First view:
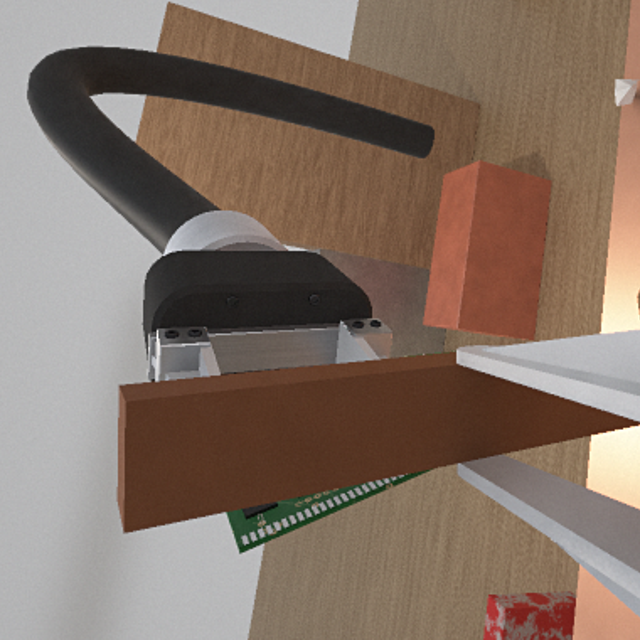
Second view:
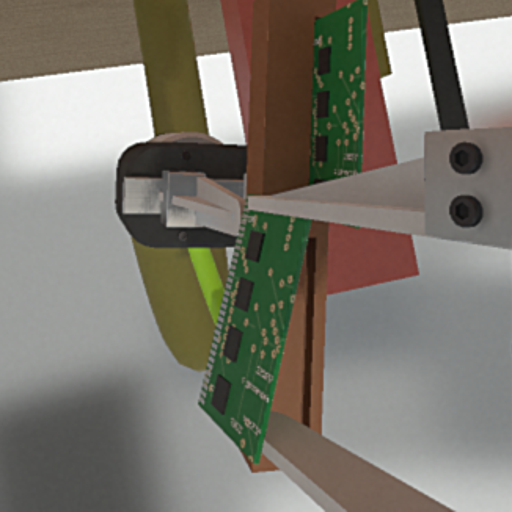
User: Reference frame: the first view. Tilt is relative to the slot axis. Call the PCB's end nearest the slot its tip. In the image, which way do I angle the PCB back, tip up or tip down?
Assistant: Tip up

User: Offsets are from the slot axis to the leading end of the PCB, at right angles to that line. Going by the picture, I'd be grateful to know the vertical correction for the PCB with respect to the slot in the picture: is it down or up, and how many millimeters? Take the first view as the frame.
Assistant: Up, 30.4 mm

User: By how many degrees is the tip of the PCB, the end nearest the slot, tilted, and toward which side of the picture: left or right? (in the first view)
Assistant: 2° to the left

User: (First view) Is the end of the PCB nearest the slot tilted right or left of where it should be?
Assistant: left

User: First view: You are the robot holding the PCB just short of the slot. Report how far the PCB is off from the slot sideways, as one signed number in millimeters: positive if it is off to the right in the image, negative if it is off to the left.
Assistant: +16.0 mm

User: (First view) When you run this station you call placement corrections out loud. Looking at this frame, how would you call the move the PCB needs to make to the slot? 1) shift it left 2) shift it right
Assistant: 1

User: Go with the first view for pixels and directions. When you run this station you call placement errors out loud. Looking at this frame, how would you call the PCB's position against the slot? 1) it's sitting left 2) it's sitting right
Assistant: 2
